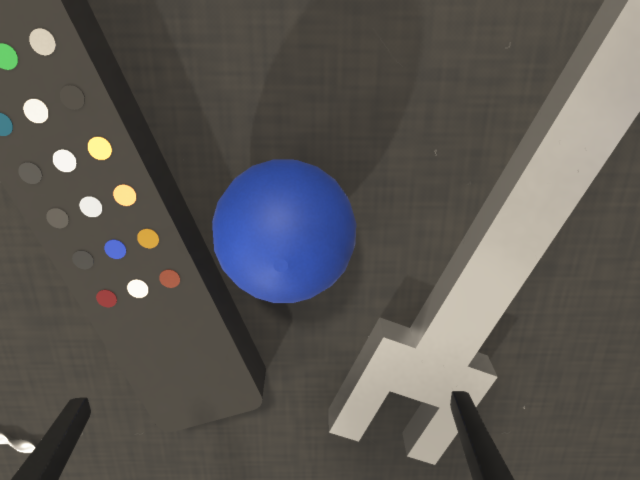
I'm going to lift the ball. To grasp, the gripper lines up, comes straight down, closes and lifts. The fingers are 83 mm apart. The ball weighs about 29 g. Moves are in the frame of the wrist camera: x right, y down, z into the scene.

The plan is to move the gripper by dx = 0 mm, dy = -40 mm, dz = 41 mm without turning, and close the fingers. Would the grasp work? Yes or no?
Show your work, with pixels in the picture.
Open fingertips: (147, 234) and (417, 229)
Their height above the table: 27 mm
Way in: clear.
The fingers overlap it by 18 mm from their tips.
Width at the pads: 43 mm
Once gripped, the pads press on it about 10° from head-on.
Weight: about 29 g
Center of mass: (284, 231), 2 mm horizontally from the middle of where it's gripped
The pads can hold that.
Answer: Yes

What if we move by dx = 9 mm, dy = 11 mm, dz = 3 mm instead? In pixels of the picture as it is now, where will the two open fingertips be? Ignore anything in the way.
(134, 445) and (485, 439)

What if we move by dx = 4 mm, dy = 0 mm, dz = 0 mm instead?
(106, 406) and (467, 399)

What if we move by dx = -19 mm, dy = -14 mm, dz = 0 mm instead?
(5, 344) and (367, 338)

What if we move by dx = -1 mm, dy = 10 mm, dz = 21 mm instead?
(121, 415) and (428, 410)

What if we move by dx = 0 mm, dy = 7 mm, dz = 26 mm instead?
(129, 399) and (428, 394)
